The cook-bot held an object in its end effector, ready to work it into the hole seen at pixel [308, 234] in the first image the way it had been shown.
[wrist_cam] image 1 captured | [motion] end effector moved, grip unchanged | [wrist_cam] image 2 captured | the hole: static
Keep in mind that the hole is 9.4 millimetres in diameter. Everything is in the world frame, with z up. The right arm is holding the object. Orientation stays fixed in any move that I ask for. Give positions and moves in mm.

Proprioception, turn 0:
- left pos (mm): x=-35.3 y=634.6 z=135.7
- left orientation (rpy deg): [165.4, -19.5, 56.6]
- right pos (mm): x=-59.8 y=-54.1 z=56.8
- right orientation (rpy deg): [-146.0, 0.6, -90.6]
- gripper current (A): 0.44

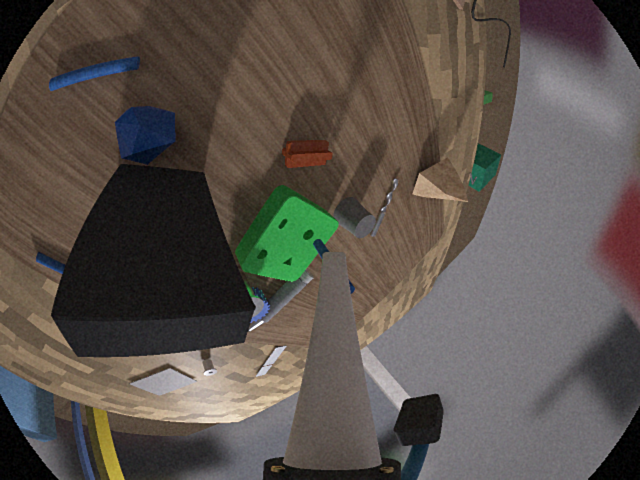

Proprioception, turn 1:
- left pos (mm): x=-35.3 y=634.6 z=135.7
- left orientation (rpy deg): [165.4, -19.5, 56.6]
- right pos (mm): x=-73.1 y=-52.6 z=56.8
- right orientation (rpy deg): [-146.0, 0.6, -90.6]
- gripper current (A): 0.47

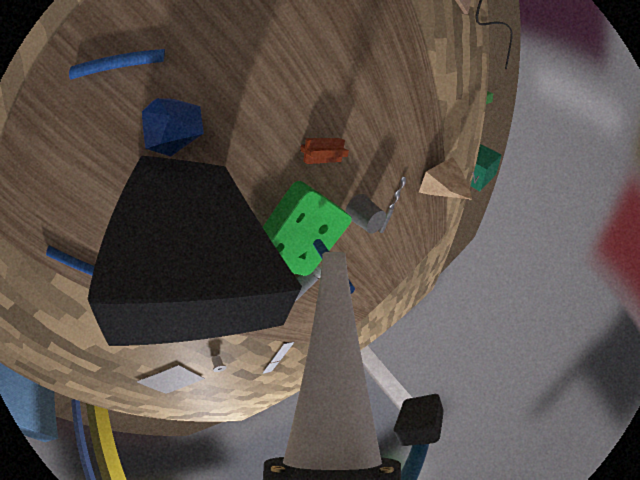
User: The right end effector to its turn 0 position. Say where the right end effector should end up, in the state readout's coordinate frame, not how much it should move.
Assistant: x=-59.8 y=-54.1 z=56.8
